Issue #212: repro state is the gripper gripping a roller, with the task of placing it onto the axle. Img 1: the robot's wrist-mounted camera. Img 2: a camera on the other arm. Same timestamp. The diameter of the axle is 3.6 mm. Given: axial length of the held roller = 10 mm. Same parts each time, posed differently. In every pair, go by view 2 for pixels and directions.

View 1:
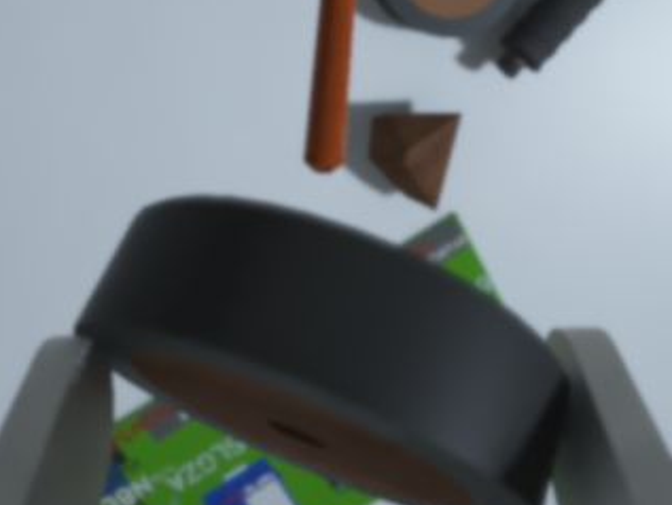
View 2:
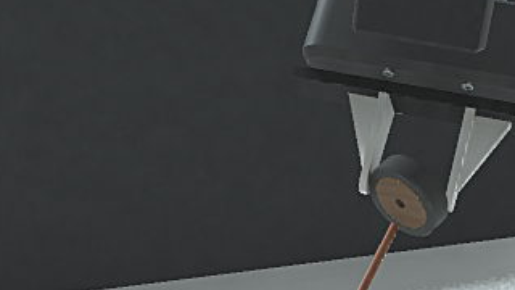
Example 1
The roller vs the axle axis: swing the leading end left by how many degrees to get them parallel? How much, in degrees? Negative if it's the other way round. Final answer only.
-16
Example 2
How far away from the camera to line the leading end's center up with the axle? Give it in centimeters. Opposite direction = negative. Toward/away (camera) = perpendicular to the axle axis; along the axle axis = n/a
-0.2
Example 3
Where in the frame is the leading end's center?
[400, 203]
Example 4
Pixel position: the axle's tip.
[395, 224]

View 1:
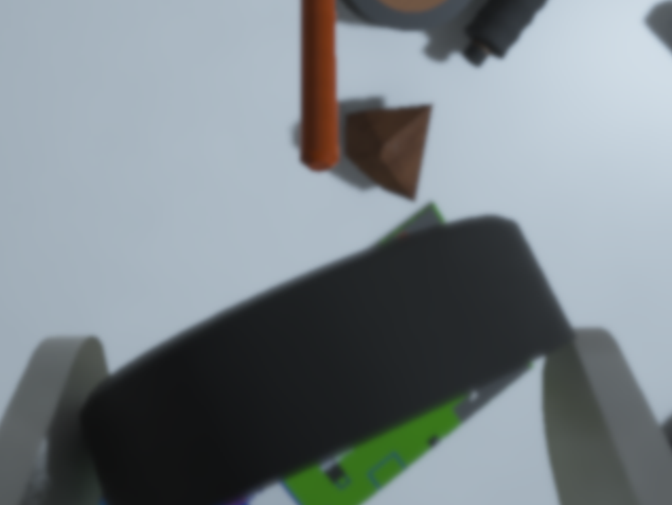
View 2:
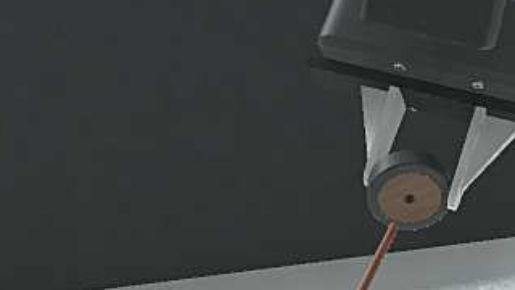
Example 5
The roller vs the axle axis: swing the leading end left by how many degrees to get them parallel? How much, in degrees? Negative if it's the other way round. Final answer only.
18
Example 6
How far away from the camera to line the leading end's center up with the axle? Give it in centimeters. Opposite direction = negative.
0.2
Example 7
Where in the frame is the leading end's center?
[410, 199]
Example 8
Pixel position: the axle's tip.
[395, 224]

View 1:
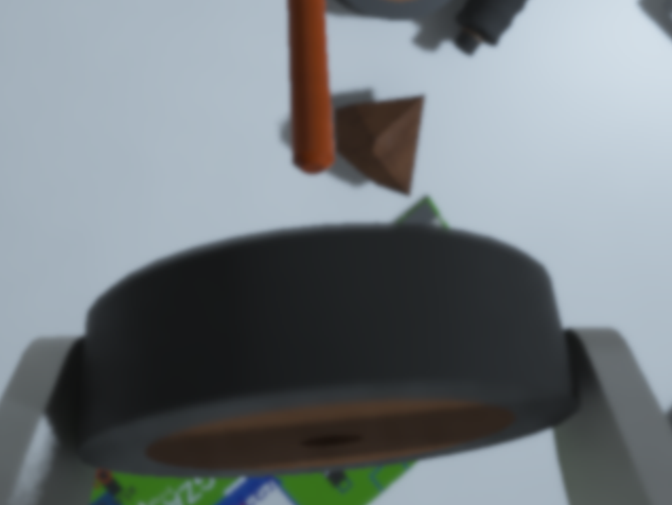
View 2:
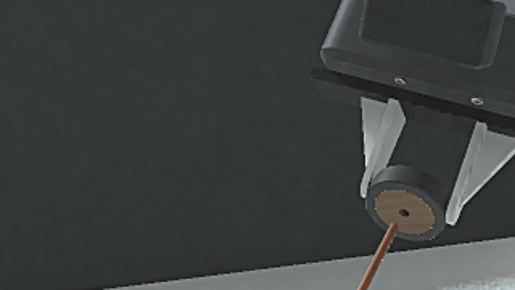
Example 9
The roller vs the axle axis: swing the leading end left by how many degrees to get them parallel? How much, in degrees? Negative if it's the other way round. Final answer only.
2
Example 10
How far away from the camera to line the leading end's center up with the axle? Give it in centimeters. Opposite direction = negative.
-0.4
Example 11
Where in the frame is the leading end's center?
[404, 212]
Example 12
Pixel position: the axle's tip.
[395, 224]

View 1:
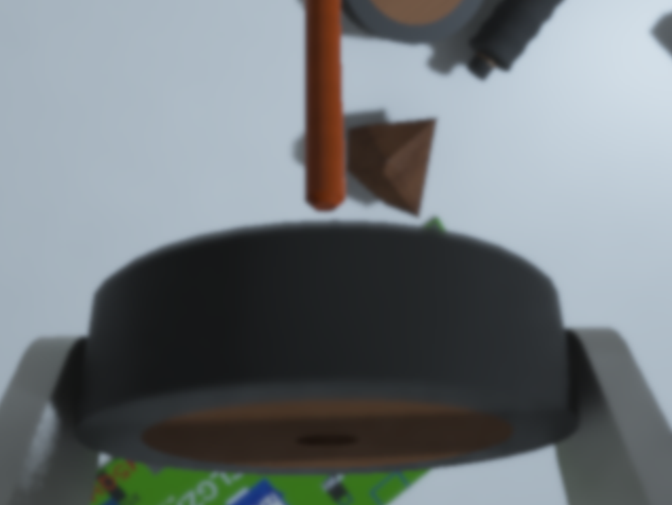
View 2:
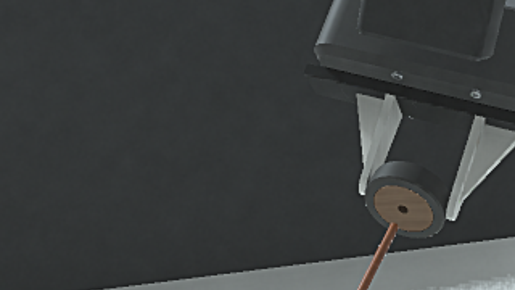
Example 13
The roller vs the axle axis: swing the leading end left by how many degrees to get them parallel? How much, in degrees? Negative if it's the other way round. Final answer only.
0
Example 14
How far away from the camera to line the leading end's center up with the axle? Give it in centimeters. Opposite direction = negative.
0.0
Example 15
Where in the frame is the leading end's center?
[403, 209]
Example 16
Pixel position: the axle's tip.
[395, 224]

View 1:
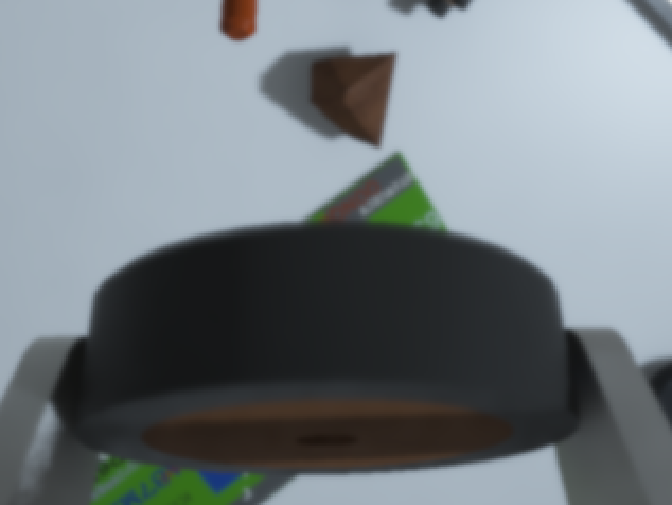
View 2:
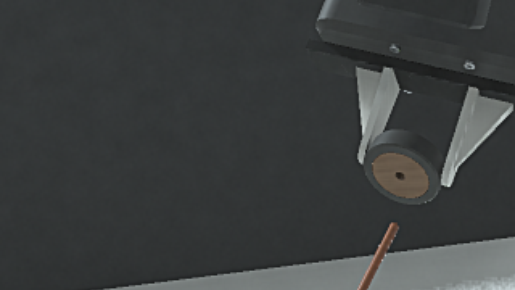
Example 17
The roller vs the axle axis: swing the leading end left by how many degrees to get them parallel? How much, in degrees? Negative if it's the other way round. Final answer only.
0
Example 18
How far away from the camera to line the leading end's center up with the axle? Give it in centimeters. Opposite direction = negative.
-0.3
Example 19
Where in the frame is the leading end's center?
[400, 176]
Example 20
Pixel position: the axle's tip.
[395, 224]
